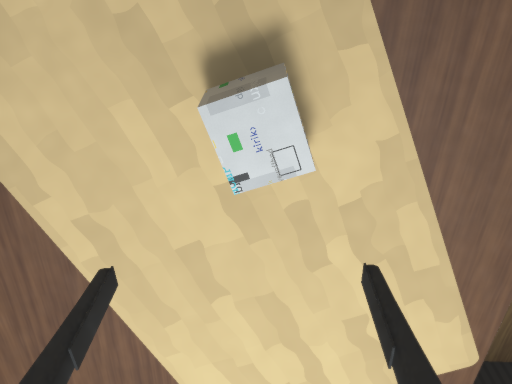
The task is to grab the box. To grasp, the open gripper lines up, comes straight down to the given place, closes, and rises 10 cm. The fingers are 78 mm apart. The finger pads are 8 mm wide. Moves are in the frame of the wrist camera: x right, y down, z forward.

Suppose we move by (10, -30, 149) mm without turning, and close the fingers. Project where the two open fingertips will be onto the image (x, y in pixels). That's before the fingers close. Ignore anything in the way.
(206, 186) and (319, 184)

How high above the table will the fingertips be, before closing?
17 mm

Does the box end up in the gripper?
No.
